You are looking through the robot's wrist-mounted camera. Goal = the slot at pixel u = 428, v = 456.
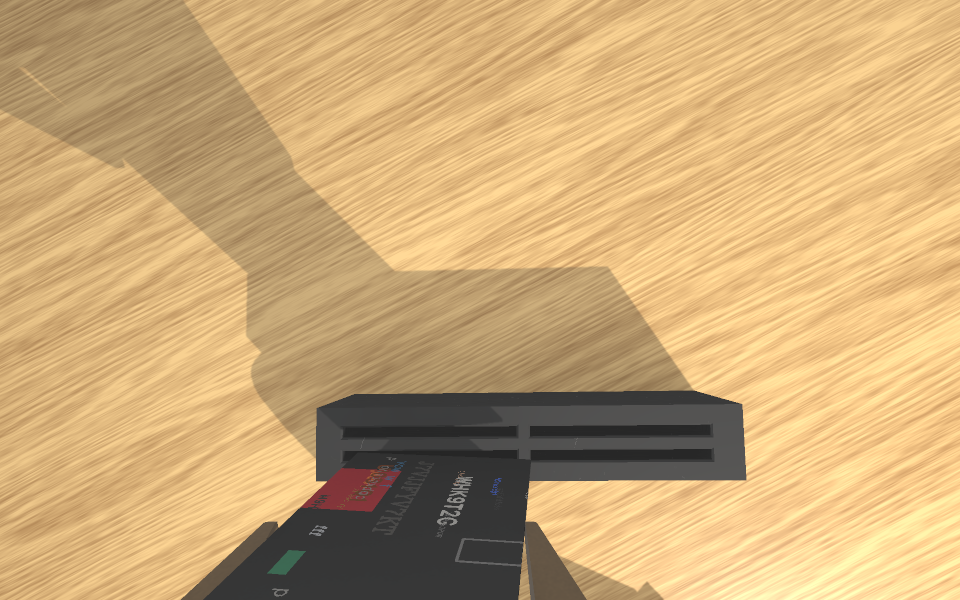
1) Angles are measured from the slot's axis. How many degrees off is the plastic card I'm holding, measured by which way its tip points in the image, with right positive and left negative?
5°
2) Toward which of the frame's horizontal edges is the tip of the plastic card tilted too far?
Toward the top edge
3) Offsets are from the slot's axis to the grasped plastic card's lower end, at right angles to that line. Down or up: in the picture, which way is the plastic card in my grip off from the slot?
up
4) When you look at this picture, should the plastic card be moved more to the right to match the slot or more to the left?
left
